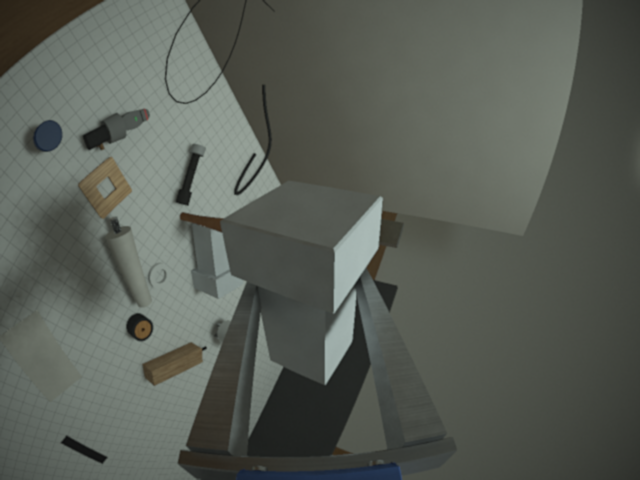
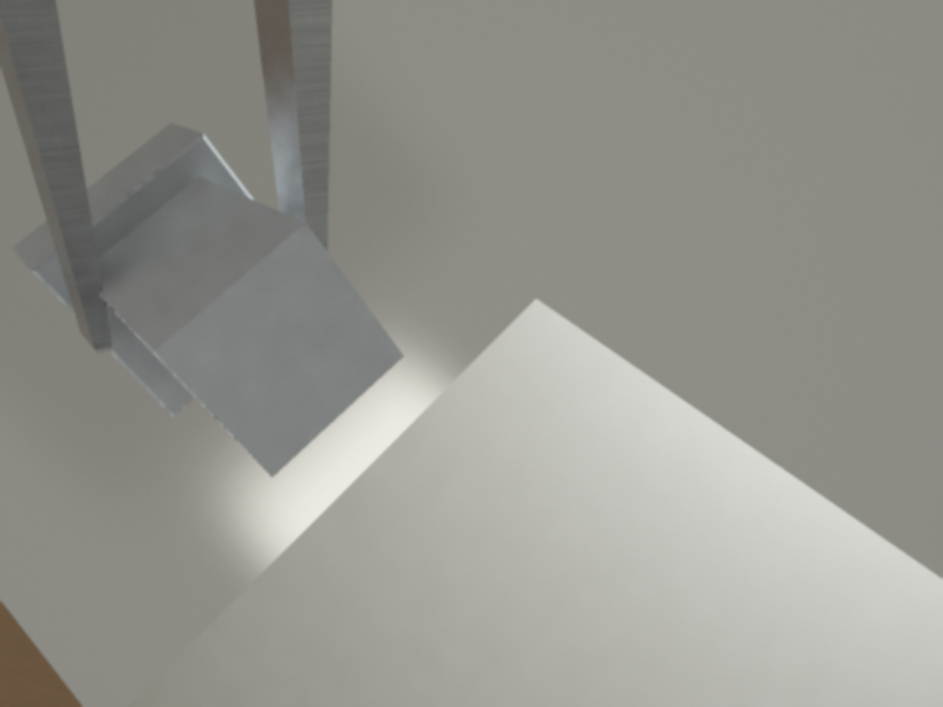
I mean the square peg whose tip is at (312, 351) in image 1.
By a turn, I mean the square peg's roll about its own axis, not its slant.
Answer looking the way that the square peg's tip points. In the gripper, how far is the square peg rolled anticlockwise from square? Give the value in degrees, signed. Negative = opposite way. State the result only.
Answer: -31
